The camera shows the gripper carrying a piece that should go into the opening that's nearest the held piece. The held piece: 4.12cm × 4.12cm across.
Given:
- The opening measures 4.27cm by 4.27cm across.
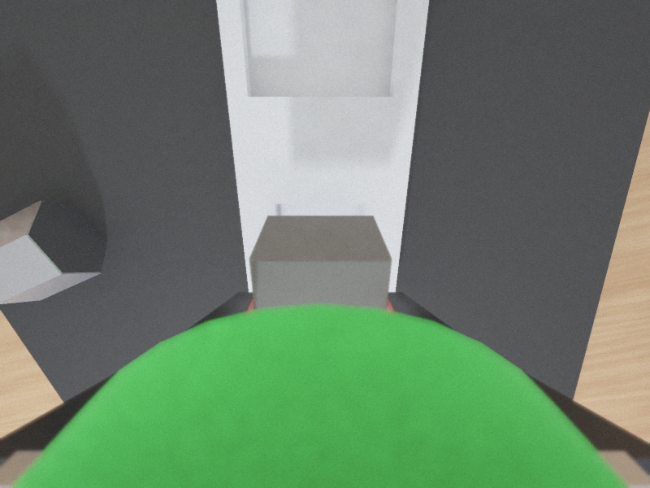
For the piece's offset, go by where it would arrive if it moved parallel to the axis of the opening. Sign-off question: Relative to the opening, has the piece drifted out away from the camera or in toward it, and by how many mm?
In toward the camera, 4.9 mm
